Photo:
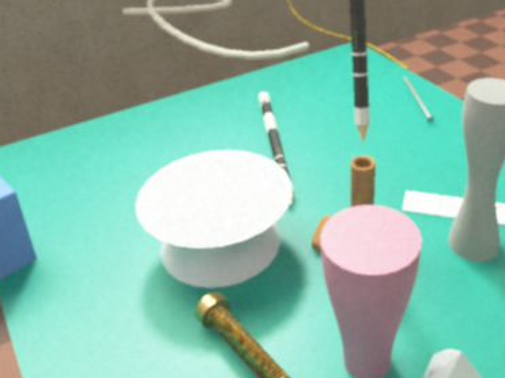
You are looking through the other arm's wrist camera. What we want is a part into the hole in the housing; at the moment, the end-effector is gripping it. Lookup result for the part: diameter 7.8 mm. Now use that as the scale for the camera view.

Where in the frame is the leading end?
(363, 143)
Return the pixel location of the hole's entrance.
(363, 162)
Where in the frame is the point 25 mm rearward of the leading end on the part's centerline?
(361, 95)
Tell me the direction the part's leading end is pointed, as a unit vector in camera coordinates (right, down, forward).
[0.05, 0.97, 0.22]
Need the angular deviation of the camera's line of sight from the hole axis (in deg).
55
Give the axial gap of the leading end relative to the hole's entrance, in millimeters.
9.7
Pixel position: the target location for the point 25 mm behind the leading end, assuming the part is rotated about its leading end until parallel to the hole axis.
(364, 100)
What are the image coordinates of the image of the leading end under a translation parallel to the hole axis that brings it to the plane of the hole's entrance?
(363, 158)
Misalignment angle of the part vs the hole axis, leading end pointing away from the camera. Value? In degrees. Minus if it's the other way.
-16
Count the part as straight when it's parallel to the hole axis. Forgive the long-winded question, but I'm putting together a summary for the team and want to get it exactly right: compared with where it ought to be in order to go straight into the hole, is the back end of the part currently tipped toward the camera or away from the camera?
Away
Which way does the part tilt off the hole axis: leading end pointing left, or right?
right
